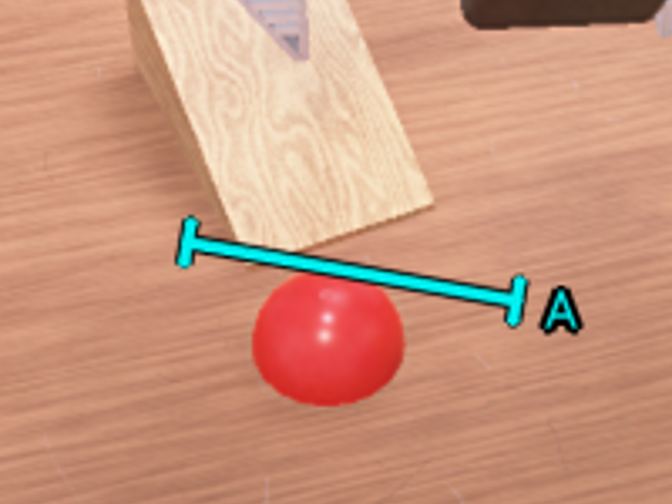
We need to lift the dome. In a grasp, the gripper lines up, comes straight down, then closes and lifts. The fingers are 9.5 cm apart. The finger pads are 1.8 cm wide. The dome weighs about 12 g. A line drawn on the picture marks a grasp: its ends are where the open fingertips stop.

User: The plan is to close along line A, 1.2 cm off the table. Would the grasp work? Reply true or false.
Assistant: false
